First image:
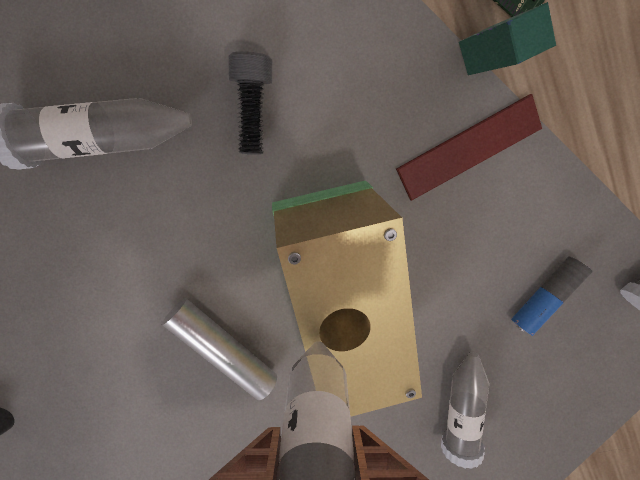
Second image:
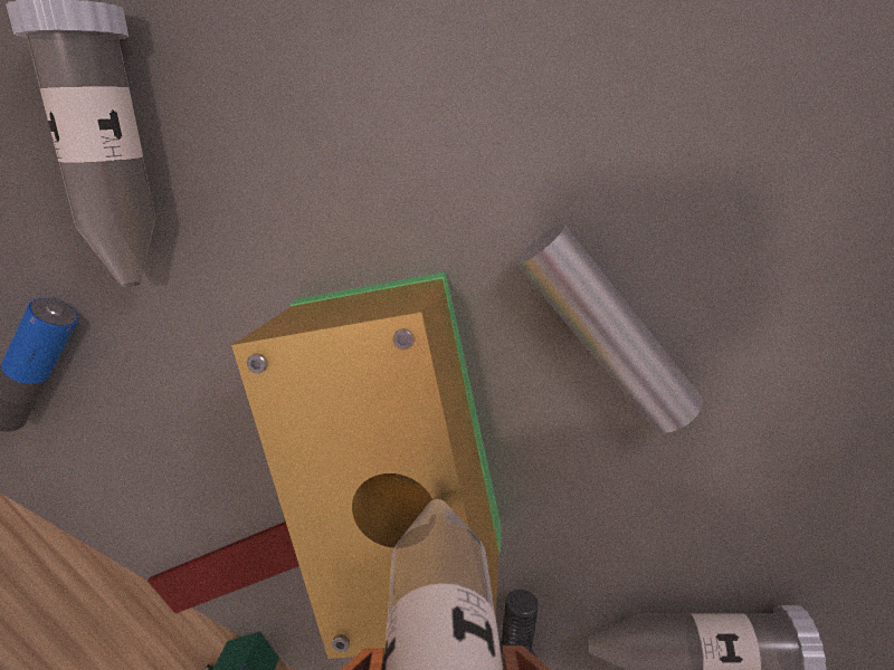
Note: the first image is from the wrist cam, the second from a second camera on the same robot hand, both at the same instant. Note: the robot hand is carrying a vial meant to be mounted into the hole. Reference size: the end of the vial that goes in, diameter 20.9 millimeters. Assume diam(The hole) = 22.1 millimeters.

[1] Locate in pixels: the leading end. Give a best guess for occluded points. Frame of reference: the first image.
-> (318, 346)
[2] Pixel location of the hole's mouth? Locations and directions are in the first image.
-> (345, 330)
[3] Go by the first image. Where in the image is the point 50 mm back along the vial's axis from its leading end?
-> (316, 455)
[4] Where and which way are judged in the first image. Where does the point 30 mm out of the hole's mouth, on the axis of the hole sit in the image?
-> (362, 384)
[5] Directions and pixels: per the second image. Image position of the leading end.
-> (437, 508)
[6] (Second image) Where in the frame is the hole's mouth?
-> (393, 511)
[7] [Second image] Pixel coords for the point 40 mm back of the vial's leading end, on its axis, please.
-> (442, 641)
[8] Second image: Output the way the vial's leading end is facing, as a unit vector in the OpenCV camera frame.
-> [-0.04, -0.35, 0.94]
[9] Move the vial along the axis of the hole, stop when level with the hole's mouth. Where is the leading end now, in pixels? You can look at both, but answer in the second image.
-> (438, 500)
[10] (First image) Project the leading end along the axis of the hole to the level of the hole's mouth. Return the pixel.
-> (317, 340)
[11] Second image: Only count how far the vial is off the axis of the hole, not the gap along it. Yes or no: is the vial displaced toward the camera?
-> Yes
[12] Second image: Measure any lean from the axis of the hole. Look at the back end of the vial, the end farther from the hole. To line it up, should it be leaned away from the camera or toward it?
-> Toward it
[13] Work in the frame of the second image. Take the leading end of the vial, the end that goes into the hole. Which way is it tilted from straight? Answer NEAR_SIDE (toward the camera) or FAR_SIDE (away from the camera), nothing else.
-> NEAR_SIDE
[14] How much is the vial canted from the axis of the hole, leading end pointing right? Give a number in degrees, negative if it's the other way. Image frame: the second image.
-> -9
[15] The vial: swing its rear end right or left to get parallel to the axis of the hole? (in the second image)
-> left
